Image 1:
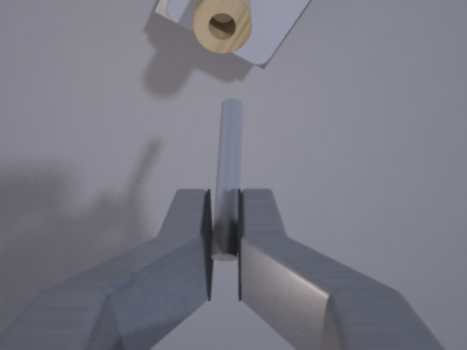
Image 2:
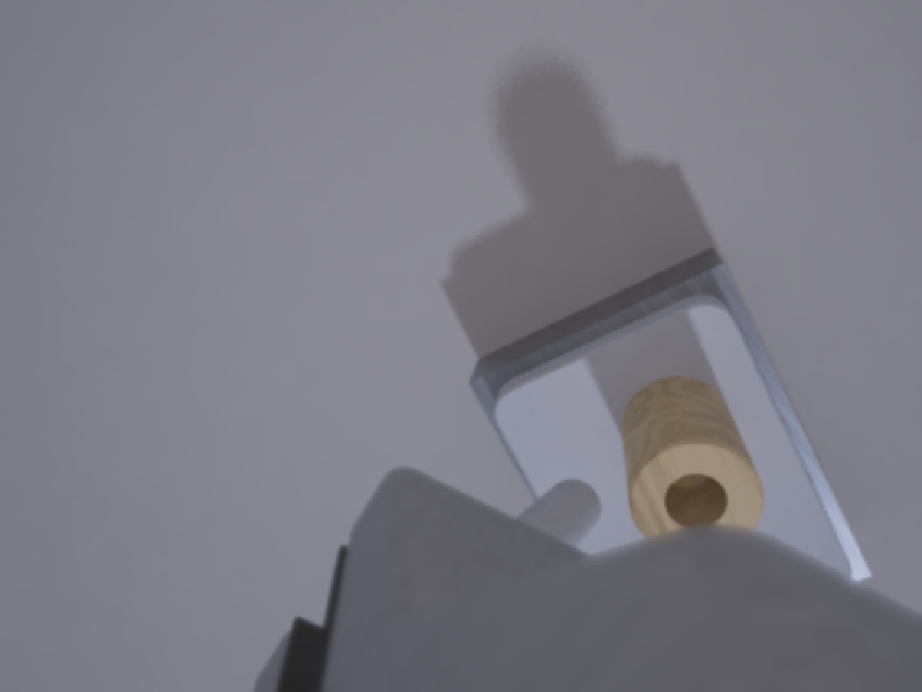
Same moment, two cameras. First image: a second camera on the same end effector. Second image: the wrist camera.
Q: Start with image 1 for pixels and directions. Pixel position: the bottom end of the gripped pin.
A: (232, 105)

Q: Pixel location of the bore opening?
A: (222, 26)

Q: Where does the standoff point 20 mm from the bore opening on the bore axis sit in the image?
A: (219, 62)

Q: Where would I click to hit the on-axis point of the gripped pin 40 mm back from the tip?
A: (225, 242)

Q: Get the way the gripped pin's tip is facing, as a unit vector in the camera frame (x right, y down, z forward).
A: [0.04, -0.89, 0.46]

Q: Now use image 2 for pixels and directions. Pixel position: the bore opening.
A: (695, 501)

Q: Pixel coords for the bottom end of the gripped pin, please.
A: (573, 506)

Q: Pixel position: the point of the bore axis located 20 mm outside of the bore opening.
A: (719, 592)

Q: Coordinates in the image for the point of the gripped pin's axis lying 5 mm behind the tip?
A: (561, 518)

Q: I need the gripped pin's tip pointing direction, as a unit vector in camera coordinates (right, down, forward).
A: [0.39, -0.08, 0.92]

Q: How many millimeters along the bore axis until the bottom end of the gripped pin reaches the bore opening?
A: 15 mm

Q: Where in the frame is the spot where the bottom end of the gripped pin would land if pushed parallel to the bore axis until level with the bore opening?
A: (575, 451)

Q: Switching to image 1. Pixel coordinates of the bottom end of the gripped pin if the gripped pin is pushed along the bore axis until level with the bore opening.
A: (232, 77)

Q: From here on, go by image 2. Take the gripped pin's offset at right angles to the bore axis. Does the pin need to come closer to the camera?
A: No.

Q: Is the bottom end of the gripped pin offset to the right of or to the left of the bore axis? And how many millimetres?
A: Left, 14 mm

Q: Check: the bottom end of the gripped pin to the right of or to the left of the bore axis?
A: Left

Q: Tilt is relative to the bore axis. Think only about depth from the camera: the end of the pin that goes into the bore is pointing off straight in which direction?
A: Away from the camera

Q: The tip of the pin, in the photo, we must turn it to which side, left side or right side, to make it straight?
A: left

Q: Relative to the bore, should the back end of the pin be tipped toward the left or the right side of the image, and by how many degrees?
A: Toward the right side, 13 degrees

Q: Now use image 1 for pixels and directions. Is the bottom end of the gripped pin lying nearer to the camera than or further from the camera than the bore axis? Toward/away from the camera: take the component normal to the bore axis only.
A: Further

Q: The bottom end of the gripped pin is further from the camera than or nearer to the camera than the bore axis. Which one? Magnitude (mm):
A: Further, 16 mm
